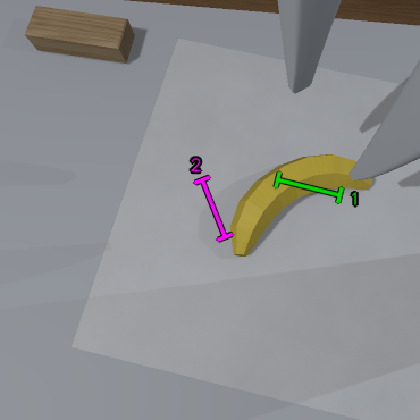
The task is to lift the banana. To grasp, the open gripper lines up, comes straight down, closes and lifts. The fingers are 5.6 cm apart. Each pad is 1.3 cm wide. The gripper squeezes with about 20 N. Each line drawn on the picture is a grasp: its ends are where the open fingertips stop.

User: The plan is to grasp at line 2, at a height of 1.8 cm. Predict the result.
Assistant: The fingers miss it, and close on air.
